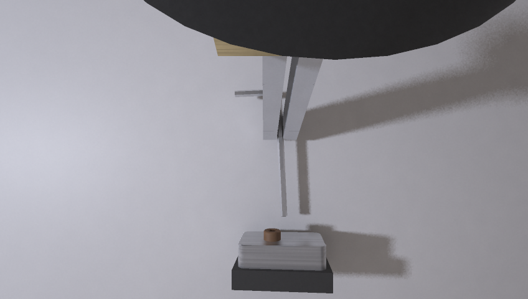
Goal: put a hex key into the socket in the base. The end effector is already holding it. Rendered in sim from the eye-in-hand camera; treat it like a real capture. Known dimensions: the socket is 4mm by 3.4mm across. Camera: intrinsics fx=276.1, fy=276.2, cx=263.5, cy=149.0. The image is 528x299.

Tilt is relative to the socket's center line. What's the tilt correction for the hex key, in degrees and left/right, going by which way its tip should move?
2.5° left
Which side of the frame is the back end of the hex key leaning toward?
Left
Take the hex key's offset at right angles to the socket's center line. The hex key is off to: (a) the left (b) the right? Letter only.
b
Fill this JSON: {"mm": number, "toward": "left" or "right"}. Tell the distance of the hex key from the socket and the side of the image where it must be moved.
{"mm": 5.8, "toward": "left"}
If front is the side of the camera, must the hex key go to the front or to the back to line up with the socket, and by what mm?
To the front, 10.6 mm.
